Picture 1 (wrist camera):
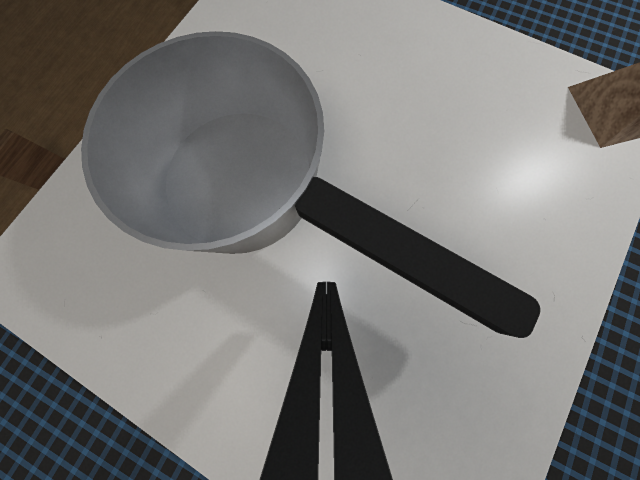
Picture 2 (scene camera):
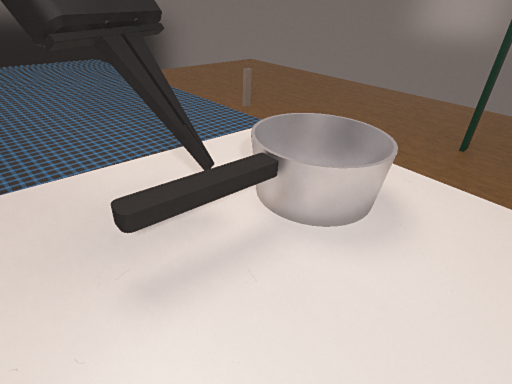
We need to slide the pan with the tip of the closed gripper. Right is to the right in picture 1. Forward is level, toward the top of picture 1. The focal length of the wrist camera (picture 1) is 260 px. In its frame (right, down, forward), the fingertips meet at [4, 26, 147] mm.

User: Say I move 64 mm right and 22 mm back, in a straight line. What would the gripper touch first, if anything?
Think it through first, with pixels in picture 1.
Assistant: Path of the gripper's tip: [326, 285] to [444, 327]
Height above the table: 44 mm to 44 mm
Nothing is in the way.
Answer: Nothing

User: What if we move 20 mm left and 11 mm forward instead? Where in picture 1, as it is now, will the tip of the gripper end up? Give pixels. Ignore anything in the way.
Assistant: [292, 265]

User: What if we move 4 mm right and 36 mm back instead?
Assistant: [334, 353]

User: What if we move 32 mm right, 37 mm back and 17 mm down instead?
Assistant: [380, 350]
